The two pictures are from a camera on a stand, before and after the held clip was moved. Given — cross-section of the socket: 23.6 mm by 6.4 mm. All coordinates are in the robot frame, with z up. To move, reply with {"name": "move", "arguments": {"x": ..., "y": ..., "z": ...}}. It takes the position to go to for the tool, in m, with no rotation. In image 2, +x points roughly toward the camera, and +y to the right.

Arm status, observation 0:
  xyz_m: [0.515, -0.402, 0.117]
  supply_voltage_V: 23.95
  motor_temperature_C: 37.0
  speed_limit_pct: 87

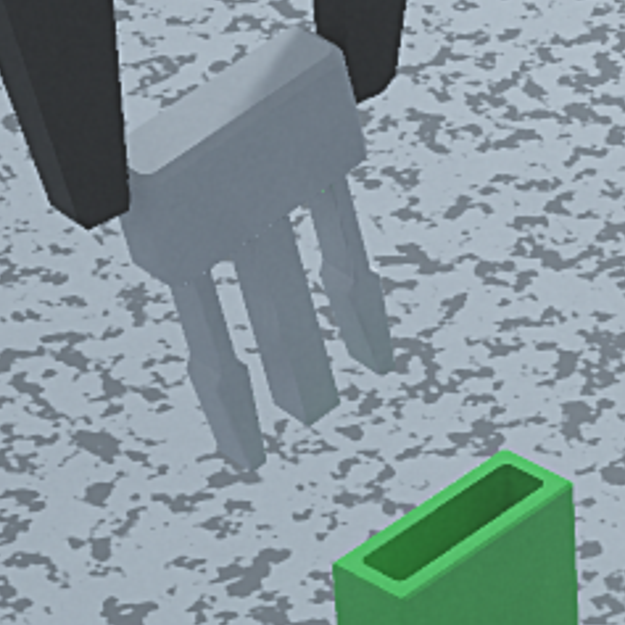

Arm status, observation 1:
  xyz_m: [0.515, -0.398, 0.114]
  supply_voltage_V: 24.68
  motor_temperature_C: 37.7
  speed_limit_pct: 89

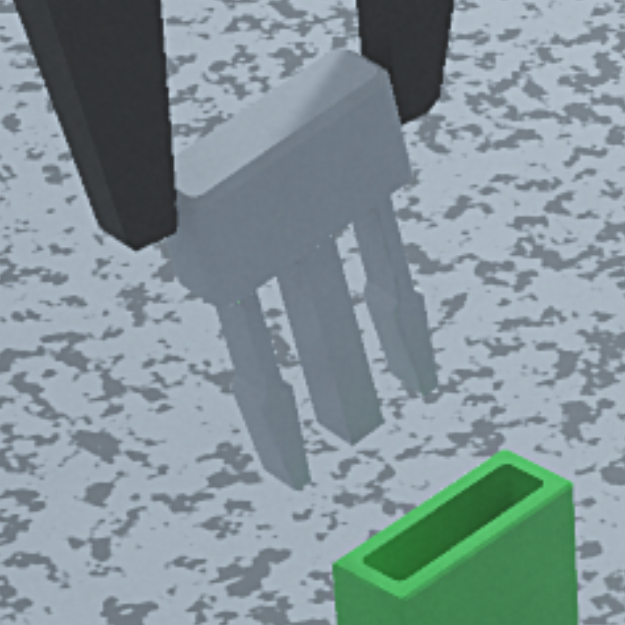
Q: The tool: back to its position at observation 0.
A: {"name": "move", "arguments": {"x": 0.515, "y": -0.402, "z": 0.117}}

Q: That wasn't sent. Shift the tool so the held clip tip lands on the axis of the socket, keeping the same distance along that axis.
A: {"name": "move", "arguments": {"x": 0.517, "y": -0.387, "z": 0.114}}
